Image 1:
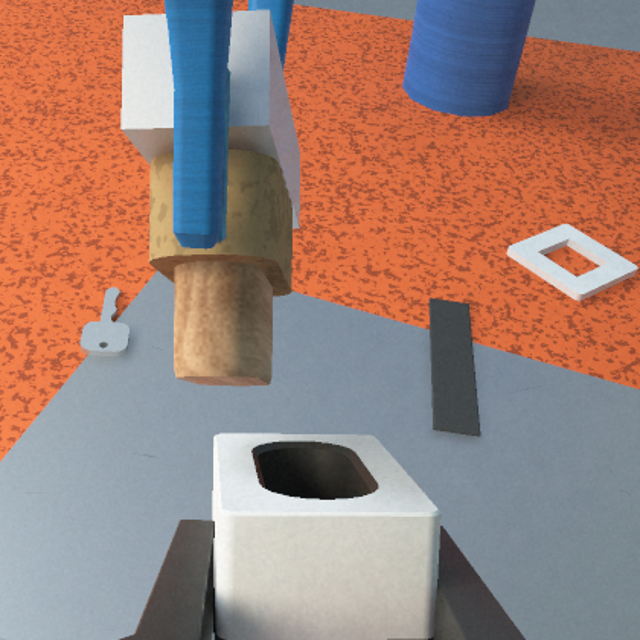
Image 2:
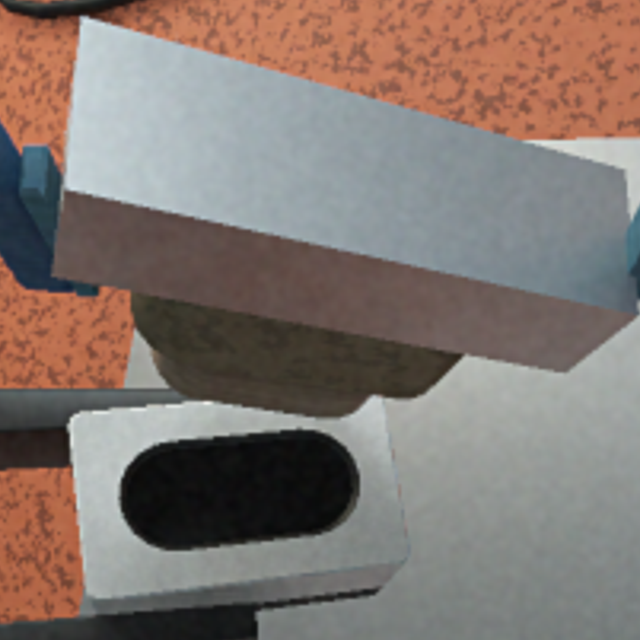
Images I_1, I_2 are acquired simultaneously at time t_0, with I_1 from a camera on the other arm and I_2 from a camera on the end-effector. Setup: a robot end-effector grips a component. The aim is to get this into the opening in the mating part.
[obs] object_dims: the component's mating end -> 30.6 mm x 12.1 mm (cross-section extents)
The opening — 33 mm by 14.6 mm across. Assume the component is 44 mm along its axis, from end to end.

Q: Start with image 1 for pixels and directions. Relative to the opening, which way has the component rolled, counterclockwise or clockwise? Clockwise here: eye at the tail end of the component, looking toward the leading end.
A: clockwise
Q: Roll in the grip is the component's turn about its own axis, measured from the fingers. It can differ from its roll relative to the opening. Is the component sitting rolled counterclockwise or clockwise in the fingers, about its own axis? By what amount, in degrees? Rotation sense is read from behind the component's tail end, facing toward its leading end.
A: 1° counterclockwise
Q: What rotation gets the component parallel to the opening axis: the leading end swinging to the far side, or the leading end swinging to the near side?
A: far side
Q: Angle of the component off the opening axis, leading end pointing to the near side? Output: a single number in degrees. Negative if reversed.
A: 12
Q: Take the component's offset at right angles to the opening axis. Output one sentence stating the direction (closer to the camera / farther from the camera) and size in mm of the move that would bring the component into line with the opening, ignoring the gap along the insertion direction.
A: Move it 2.8 mm closer to the camera.
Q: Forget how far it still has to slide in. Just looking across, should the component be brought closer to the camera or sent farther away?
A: closer
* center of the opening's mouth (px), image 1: [310, 466]
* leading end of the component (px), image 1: [226, 381]
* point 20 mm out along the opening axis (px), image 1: [314, 332]
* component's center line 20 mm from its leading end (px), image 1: [227, 249]
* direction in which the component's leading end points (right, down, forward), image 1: [-0.01, 1.00, -0.07]
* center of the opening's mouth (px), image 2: [242, 488]
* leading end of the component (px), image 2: [261, 371]
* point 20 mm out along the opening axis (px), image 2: [250, 439]
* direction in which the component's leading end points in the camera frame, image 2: [-0.36, 0.27, 0.89]
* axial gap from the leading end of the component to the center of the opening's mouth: 12.0 mm
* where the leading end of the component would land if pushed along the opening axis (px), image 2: [256, 404]
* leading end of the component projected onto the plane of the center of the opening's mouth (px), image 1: [224, 459]
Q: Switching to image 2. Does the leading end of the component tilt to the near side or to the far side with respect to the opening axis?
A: near side
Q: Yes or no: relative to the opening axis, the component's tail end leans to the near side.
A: no
